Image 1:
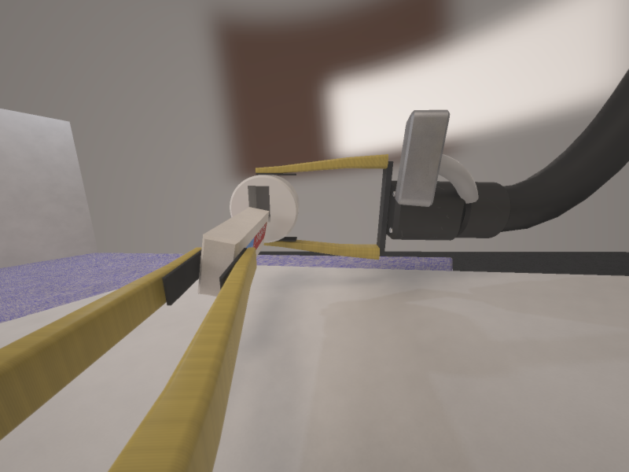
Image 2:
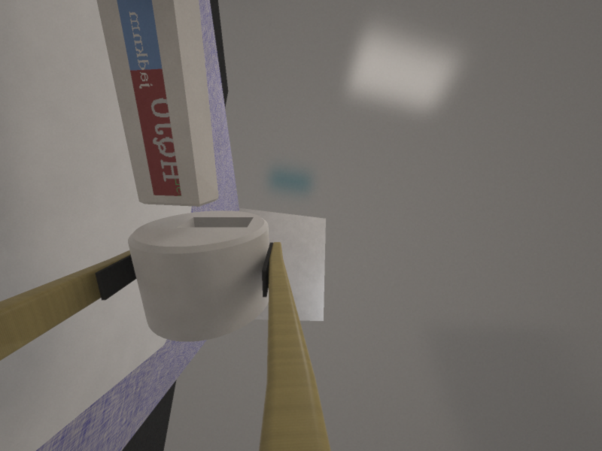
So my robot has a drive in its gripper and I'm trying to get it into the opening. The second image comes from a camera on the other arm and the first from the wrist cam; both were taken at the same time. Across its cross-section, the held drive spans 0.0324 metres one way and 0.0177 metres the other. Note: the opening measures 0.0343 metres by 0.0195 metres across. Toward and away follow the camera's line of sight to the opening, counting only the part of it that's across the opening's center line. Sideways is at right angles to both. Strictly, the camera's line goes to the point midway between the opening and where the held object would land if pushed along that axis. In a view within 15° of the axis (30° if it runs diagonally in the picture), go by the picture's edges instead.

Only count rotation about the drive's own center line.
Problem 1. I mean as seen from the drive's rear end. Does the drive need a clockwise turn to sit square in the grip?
No
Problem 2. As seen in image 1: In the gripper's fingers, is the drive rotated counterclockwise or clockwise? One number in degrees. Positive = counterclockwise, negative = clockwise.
-11
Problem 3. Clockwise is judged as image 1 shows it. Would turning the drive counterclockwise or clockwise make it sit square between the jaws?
Counterclockwise
